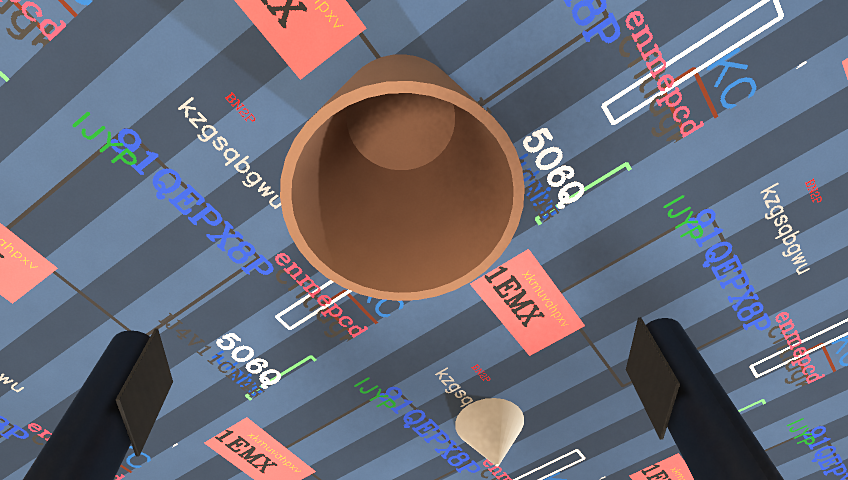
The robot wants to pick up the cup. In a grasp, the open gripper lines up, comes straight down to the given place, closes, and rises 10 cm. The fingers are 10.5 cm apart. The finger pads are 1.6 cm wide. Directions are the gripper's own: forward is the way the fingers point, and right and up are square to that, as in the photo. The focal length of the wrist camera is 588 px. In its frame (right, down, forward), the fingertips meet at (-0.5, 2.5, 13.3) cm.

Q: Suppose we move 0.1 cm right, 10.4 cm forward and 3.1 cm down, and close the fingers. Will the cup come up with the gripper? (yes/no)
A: no

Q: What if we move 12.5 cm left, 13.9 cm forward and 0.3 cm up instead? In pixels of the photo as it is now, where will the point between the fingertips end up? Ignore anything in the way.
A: (99, 131)

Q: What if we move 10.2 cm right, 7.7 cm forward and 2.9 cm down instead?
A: (675, 265)

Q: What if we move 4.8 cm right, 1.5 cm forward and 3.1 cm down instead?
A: (576, 395)

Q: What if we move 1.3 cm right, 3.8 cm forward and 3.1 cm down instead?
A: (443, 345)

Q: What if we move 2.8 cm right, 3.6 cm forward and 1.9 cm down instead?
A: (496, 315)

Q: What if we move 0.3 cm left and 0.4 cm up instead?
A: (390, 337)

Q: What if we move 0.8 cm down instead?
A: (403, 376)

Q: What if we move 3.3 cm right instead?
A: (549, 344)
